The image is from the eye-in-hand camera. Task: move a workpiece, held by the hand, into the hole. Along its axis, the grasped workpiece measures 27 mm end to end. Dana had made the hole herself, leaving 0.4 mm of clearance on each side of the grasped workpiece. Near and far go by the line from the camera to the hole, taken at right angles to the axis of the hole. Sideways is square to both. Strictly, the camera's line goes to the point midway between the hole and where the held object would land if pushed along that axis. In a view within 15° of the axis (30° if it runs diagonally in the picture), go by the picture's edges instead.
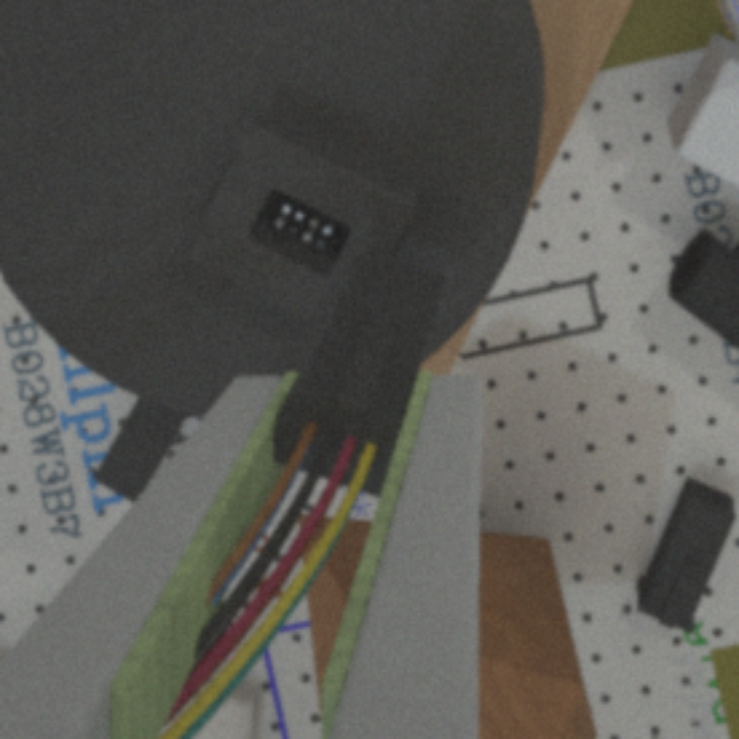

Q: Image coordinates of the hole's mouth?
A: (299, 232)
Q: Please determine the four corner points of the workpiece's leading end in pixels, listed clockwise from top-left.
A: (364, 245), (447, 274), (430, 321), (348, 292)
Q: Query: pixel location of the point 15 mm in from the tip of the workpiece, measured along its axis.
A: (367, 364)
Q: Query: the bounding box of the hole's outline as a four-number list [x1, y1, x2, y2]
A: [246, 186, 353, 278]
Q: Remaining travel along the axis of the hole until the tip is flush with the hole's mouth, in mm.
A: 1.4 mm
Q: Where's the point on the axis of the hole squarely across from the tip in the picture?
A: (296, 237)
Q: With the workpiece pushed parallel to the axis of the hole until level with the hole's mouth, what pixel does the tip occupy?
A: (399, 277)
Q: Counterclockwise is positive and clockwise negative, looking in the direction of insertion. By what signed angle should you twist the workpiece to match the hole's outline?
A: -7°
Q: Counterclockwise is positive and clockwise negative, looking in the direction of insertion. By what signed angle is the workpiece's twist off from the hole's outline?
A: +7°
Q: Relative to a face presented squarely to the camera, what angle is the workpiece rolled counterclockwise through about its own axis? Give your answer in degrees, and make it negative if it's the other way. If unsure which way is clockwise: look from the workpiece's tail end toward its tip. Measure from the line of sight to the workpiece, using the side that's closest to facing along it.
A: +1
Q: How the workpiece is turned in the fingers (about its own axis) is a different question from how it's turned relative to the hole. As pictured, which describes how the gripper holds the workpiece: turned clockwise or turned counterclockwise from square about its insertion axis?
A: It's held turned clockwise from square.
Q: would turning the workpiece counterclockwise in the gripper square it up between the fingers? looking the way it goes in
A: yes
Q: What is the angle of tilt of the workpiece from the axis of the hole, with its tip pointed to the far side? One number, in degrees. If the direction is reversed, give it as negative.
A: -3
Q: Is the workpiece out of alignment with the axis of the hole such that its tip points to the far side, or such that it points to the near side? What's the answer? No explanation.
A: Near side
